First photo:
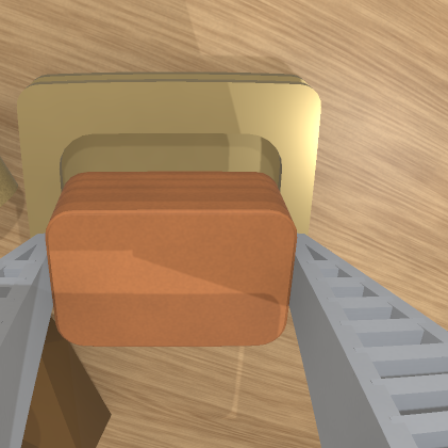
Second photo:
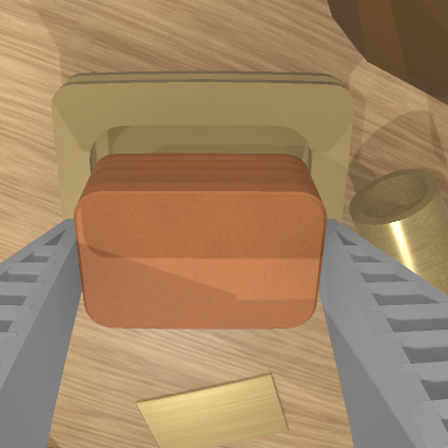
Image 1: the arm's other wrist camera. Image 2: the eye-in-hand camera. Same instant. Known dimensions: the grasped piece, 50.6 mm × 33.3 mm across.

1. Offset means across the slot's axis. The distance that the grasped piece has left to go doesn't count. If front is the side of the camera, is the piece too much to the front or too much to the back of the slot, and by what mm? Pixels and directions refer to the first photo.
Too much to the back, 1.3 mm.
